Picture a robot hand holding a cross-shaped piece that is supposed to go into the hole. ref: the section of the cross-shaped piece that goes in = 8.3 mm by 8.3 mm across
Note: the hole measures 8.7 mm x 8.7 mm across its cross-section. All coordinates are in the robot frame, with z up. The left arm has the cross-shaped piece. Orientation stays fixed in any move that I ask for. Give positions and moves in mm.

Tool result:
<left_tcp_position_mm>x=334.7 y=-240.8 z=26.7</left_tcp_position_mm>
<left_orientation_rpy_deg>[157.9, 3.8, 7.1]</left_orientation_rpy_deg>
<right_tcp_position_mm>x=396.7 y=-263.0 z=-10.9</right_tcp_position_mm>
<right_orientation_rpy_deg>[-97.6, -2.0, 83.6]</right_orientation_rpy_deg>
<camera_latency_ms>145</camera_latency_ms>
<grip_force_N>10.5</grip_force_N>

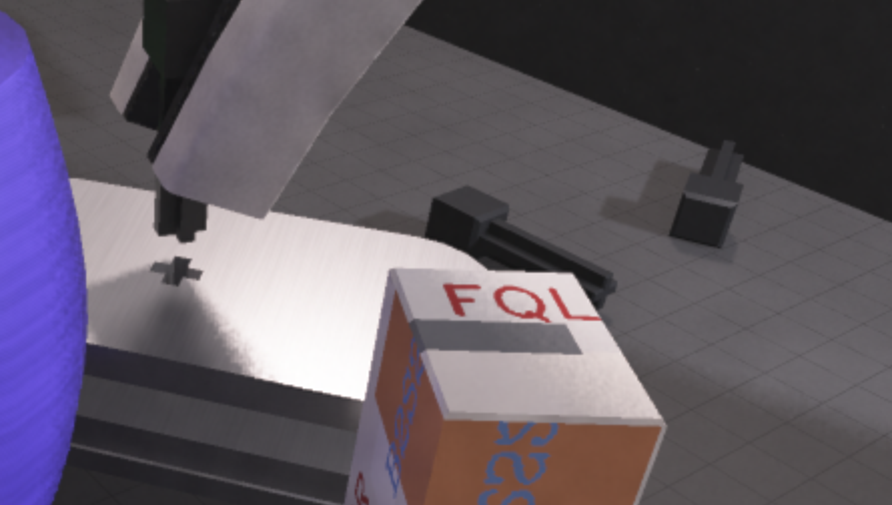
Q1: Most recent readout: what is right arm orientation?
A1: [-97.6, -2.0, 83.6]
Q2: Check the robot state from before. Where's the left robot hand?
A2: x=334.7 y=-240.8 z=26.7
